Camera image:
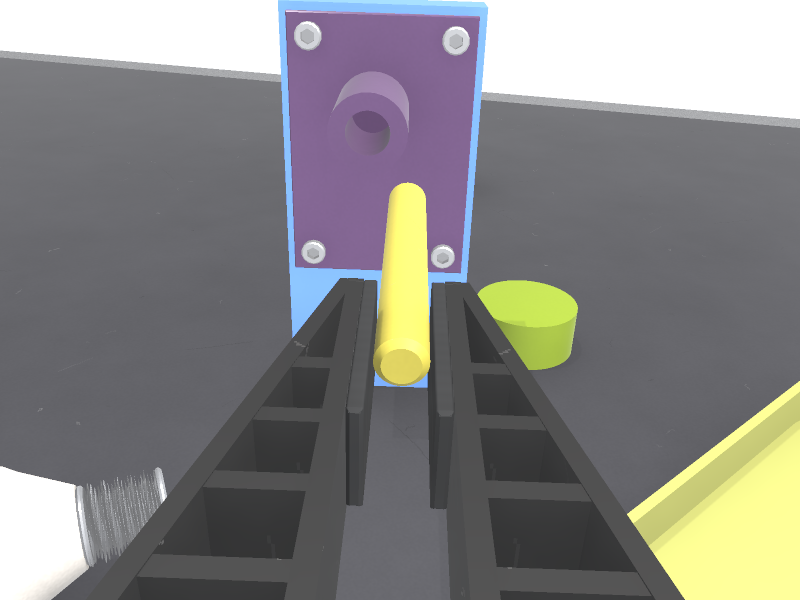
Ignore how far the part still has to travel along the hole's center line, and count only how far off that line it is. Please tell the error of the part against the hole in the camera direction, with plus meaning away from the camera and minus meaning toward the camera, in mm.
+13.5 mm
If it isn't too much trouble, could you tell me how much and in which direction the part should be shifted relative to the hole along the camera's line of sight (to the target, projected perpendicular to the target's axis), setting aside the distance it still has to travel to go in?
13.5 mm toward the camera
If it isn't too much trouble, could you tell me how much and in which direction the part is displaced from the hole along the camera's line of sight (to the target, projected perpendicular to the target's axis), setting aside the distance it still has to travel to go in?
13.5 mm away from the camera
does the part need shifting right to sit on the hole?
no
